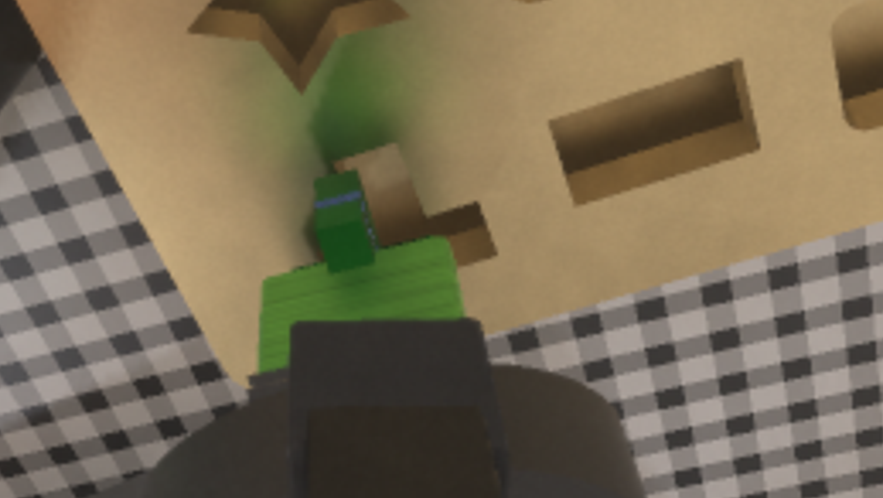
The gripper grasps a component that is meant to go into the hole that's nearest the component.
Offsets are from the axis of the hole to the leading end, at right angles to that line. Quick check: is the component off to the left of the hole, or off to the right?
It's off to the left.
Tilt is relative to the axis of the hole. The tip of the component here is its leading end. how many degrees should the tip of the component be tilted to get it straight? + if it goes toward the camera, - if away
+7°
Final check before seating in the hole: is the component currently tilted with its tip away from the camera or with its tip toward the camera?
It is tilted with its tip 7° away from the camera.
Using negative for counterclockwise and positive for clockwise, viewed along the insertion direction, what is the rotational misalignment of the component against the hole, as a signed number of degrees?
+5°
